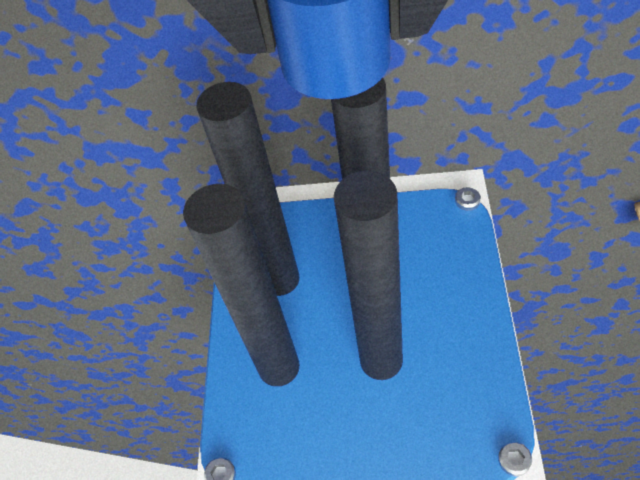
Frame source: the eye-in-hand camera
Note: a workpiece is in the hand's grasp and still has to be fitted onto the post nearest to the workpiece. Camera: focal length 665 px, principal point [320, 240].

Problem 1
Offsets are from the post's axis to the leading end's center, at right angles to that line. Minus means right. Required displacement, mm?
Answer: -3.3 mm

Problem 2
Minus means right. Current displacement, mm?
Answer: 3.3 mm

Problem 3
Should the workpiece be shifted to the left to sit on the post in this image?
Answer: No
